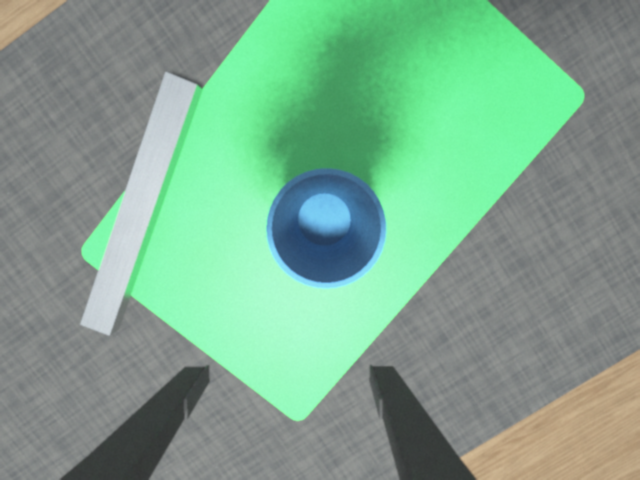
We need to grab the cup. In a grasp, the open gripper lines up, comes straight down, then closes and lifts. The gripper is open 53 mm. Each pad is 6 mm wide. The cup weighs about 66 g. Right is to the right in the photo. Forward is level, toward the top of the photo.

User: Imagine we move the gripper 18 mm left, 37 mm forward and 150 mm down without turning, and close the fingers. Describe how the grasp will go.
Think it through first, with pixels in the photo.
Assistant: Open fingertips: [244, 225] and [317, 225]
Their height above the table: 60 mm
Way in: clear.
The fingers overlap it by 38 mm from their tips.
Width at the pads: 6 mm
Once gripped, the pads press on it head-on.
Weight: about 66 g
Center of mass: [325, 223], 34 mm horizontally from the middle of where it's gripped
The pads can hold that.
Answer: It's held firmly, and lifts cleanly.

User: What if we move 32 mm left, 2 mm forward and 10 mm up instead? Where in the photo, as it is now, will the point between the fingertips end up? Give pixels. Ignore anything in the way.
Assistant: [180, 381]

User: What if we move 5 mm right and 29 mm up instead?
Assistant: [300, 426]

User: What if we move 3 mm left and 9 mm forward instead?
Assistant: [281, 346]

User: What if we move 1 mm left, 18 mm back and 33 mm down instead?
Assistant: [292, 376]
